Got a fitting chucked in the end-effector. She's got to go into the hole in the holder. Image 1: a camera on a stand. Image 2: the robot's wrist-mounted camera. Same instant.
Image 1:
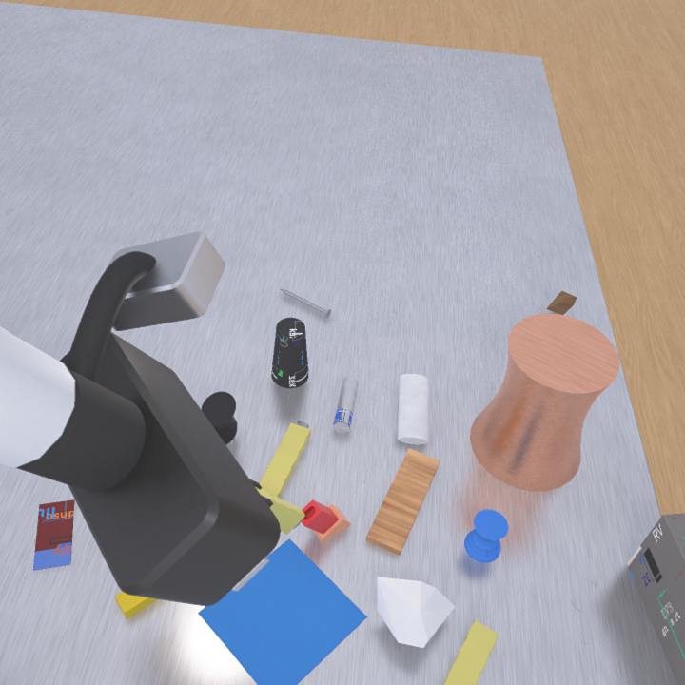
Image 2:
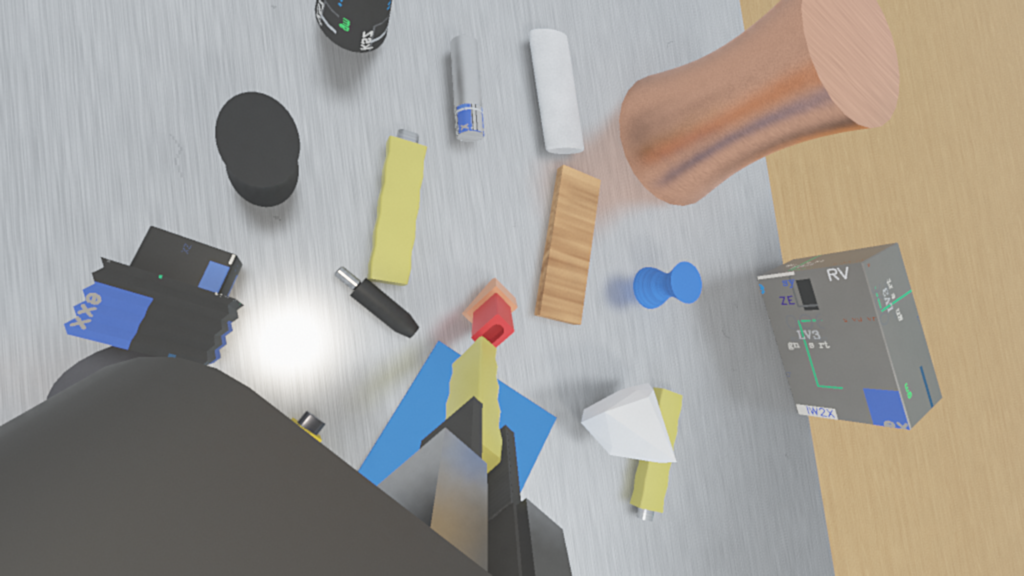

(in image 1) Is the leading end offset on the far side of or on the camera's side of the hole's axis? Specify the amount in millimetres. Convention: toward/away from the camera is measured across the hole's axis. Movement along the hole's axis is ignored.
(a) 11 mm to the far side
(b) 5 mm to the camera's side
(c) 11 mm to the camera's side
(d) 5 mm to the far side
d
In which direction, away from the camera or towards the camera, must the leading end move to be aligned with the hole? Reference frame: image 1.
Towards
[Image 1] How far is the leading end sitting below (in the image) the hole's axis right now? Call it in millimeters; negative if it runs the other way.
9
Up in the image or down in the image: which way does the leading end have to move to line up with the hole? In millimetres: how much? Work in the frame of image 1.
Up, 9 mm
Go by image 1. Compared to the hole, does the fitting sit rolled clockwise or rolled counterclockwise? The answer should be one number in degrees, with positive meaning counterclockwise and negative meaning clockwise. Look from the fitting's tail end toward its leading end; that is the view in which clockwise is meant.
3
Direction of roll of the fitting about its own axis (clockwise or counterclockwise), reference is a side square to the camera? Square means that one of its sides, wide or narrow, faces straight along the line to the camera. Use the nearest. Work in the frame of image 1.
Clockwise
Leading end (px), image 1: [296, 522]
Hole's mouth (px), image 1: [308, 513]
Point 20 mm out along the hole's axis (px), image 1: [295, 507]
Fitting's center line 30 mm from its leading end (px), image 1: [275, 513]
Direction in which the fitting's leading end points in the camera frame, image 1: [0.38, 0.39, 0.84]
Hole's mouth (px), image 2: [492, 334]
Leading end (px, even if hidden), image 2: [474, 351]
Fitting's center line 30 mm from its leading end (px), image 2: [472, 387]
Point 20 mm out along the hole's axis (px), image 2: [493, 355]
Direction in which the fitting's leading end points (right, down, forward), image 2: [-0.06, -0.29, 0.95]
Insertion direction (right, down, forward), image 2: [-0.06, -0.29, 0.95]
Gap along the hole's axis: 3 mm
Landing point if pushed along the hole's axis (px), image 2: [474, 348]
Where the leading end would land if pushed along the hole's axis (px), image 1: [297, 522]
